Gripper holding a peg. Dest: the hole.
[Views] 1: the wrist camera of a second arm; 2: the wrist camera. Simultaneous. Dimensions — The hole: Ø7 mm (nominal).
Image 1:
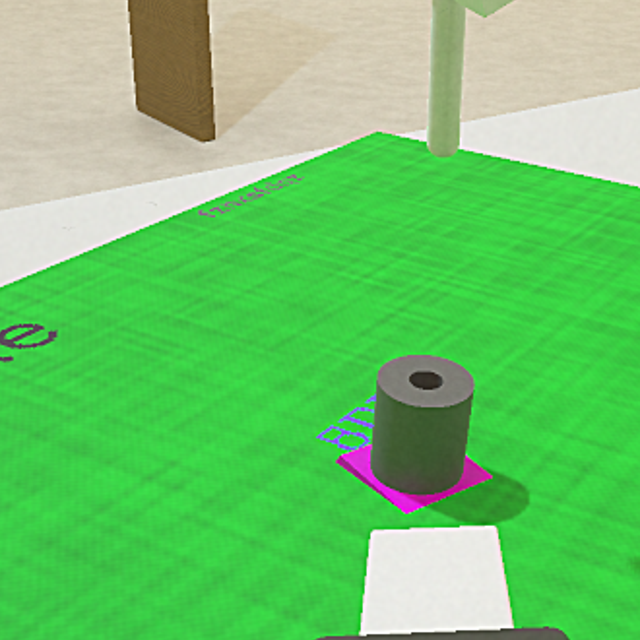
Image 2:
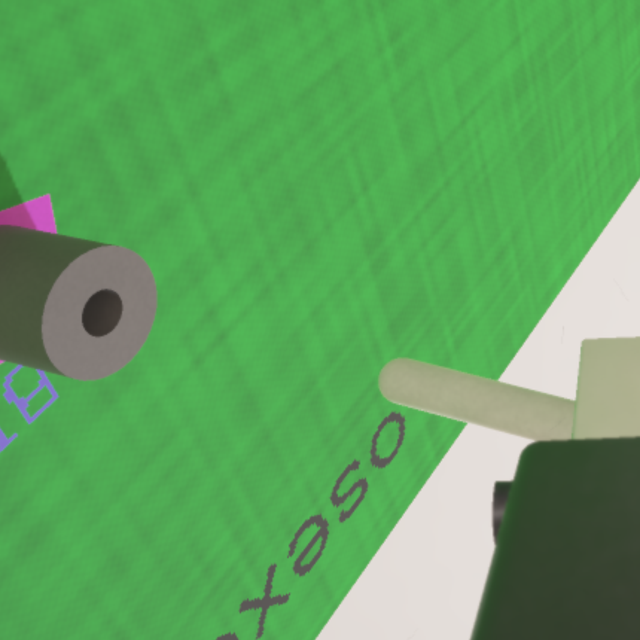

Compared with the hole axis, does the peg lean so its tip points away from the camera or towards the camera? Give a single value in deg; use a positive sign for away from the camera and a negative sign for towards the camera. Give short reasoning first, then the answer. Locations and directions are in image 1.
If it were straight, the peg would be seen about 68° from end-on
It's seen about 69° from end-on
Its rear end leans 69 - 68 = 1° away from the camera, so its tip points towards the camera
Answer: -1
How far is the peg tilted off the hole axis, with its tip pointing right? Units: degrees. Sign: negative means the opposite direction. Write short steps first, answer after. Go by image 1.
Tip at (442, 157)
20 mm back along its center line: (447, 47)
If it were straight, that would be at (453, 48)
The difference has a component of 6.7 px left
At about 5.81 px/mm, that's 6.7 / 5.81 = 1.2 mm
Its rear end leans asin(1.2 / 20) = 3° that way, so its tip points right
Answer: 3
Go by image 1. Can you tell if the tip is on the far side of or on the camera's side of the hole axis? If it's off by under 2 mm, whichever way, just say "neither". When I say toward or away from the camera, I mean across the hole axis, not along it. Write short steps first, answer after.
Image 1: tip at (442, 157), hole at (426, 380)
Image 2: tip at (382, 375), hole at (102, 312)
Let g be the gap along the axis, d the offset away from image 1's camera, and s the offset to the right in image 1
s ≈ -1.3 mm
In image 1 it looks 40.4 mm out along the axis: 0.84 g + 0.54 d = 40.4
In image 2 it looks -0.1 mm across the axis (down is positive): 0.99 d - 0.12 s = -0.1
Solving: g = 48.3 mm, d = -0.3 mm
Answer: neither
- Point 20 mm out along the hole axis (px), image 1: (435, 293)
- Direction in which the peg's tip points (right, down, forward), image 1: [-0.06, 0.86, 0.50]
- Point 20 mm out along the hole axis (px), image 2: (209, 337)
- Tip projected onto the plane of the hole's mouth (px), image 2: (110, 313)
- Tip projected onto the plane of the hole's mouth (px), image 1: (419, 380)
